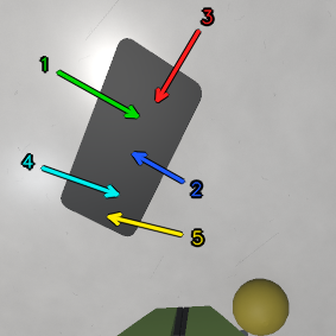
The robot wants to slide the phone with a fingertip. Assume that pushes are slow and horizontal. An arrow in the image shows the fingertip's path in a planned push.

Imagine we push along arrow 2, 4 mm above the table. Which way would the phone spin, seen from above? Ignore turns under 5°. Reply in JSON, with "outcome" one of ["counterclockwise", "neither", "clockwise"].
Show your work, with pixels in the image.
The push goes from (182, 181) to (134, 154).
In the image, it goes mostly left.
The center of mass is at (128, 149).
The push's line passes through the center of mass.
Pushing left, through the center of mass, slides it with almost no turn.
Answer: {"outcome": "neither"}
